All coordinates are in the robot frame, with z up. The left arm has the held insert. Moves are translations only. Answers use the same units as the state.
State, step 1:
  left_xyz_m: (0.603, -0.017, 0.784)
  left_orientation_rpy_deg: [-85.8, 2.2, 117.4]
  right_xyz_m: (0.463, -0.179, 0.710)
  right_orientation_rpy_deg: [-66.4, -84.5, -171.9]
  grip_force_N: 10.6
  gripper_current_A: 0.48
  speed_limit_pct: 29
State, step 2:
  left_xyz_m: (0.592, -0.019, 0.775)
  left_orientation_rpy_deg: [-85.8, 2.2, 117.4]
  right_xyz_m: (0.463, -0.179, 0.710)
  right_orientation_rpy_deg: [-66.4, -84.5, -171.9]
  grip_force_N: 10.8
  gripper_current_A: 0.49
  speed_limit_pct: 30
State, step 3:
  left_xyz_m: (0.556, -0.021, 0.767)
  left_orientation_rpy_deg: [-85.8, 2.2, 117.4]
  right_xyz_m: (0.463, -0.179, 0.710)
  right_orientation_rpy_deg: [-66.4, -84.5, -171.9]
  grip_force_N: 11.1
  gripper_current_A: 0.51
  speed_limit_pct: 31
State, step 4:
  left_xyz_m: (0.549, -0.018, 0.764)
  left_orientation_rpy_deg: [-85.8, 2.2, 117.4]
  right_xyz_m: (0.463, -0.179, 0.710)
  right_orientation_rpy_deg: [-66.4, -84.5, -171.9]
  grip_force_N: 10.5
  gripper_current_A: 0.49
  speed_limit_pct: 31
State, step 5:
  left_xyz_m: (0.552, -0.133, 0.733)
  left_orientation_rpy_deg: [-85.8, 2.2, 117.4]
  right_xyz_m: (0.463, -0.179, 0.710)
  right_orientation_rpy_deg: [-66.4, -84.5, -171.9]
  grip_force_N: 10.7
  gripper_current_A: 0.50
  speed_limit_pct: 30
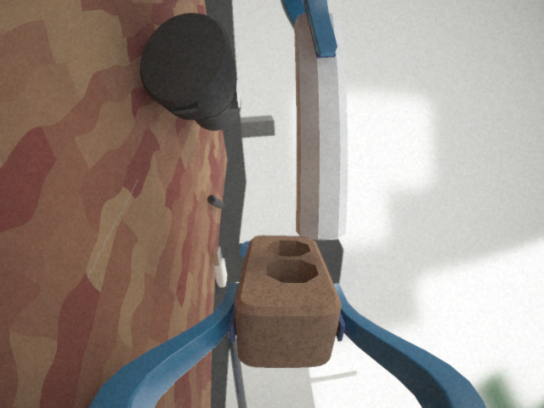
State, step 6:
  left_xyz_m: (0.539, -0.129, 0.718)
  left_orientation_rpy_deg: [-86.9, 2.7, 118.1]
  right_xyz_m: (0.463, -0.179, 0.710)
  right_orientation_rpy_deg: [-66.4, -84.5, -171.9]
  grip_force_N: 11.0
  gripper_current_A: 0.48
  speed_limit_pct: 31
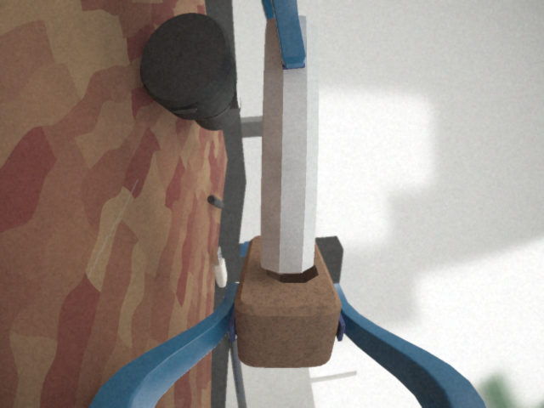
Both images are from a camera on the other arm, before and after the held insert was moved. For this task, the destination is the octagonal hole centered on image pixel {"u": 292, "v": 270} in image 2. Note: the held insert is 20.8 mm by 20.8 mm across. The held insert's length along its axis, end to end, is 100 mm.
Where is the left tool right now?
(0.539, -0.129, 0.718)

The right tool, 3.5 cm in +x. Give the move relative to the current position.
(0.035, 0.000, 0.000)

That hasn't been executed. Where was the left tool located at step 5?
(0.552, -0.133, 0.733)
